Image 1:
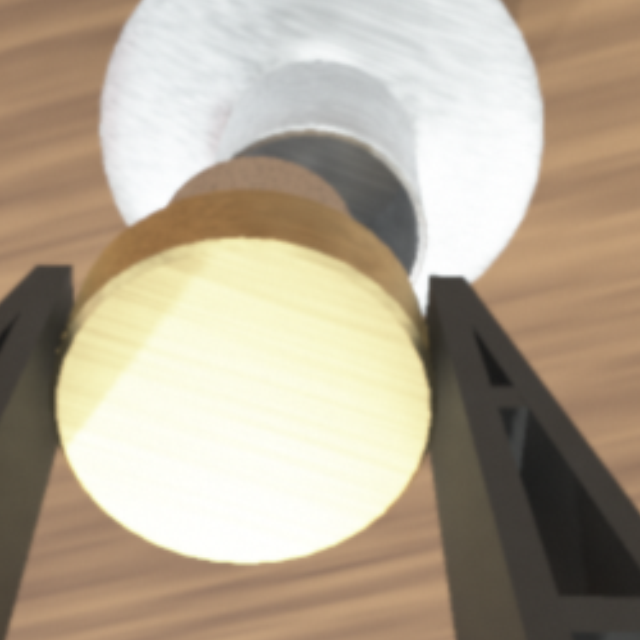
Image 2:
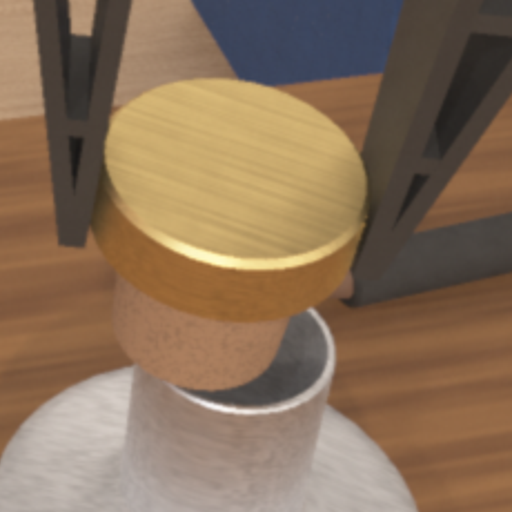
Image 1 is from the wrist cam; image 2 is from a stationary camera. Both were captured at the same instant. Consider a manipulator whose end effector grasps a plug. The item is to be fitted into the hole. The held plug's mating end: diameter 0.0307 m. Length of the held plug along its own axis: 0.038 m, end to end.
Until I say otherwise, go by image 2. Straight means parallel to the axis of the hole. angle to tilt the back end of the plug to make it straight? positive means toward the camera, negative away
-4°

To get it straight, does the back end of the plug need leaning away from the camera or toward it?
Away from the camera

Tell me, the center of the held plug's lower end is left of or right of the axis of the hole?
left
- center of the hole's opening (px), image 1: (310, 238)
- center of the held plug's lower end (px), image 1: (256, 249)
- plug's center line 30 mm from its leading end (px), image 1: (246, 374)
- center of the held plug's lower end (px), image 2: (195, 324)
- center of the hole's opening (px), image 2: (237, 339)
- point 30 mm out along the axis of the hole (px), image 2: (260, 206)
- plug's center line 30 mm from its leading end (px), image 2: (226, 200)
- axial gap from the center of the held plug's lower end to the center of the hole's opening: 3.4 mm
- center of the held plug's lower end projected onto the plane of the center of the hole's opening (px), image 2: (193, 338)
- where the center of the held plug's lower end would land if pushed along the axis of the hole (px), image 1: (258, 239)

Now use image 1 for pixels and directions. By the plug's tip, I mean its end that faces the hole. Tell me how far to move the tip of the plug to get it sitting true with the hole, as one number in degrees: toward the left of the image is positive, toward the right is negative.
-3°

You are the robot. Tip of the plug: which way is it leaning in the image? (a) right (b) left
b

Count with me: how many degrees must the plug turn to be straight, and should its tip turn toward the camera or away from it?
4 degrees, away from the camera.

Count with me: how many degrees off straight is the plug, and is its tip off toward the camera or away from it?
4 degrees, toward the camera.
